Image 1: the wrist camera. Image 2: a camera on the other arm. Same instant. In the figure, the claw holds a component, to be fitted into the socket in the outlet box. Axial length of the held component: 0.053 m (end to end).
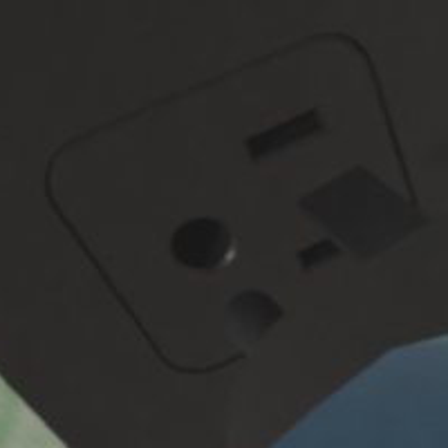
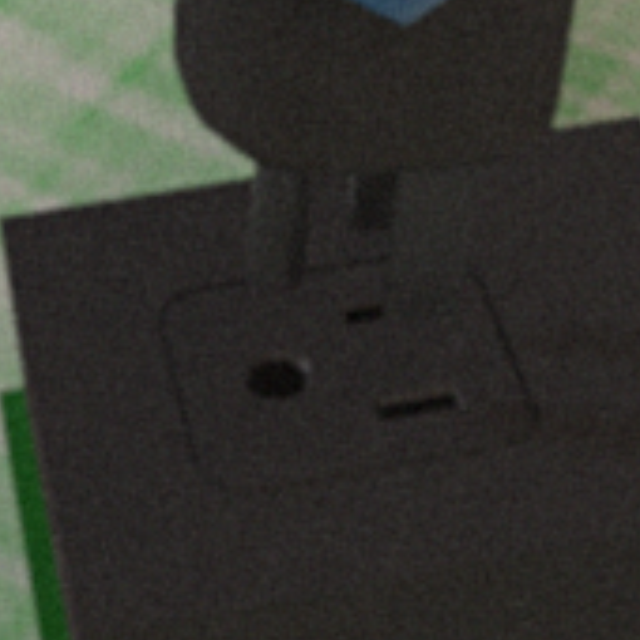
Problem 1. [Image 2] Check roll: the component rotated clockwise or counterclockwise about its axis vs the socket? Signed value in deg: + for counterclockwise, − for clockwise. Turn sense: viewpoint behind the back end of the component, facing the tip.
0
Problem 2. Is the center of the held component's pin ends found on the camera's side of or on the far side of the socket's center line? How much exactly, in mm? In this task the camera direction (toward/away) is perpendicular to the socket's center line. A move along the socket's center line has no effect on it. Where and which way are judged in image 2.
0.0 mm
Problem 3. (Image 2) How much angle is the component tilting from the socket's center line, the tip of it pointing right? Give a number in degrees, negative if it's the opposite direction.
-6
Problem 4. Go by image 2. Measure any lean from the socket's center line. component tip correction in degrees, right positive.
6
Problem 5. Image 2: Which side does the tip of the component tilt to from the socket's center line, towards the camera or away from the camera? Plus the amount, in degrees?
towards, 4°
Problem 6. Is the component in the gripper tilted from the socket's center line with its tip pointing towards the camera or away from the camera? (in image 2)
towards
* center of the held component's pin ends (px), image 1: (305, 277)
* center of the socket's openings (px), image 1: (262, 218)
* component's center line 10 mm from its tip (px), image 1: (363, 333)
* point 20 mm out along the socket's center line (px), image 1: (349, 344)
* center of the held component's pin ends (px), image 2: (342, 274)
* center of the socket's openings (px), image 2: (343, 364)
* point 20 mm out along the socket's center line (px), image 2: (337, 183)
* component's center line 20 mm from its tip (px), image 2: (363, 71)
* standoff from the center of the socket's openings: 10.2 mm
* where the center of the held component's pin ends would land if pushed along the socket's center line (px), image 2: (345, 364)
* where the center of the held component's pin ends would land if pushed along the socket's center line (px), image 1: (263, 217)
